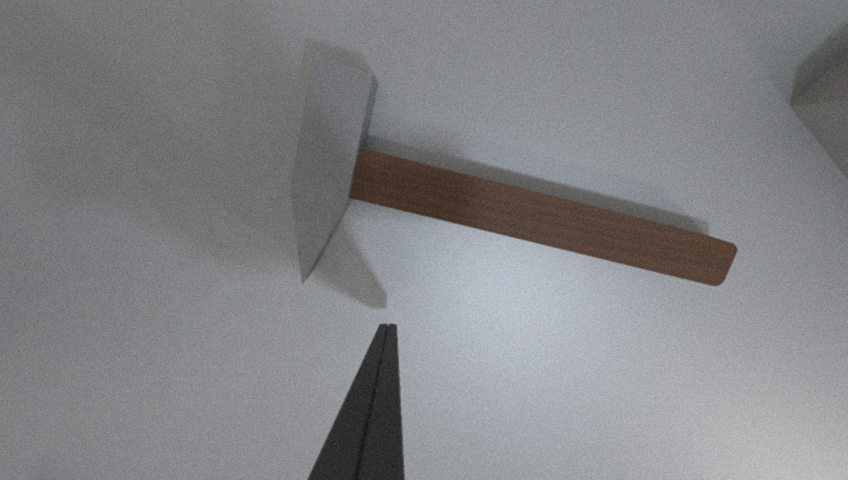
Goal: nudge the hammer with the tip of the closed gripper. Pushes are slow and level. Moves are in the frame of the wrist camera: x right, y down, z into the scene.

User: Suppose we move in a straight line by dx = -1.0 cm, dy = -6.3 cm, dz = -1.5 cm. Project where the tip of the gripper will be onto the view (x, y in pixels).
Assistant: [356, 166]

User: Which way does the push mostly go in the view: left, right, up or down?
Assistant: up

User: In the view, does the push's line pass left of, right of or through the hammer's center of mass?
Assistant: Through it

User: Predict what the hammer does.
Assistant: It slides along with almost no turn.
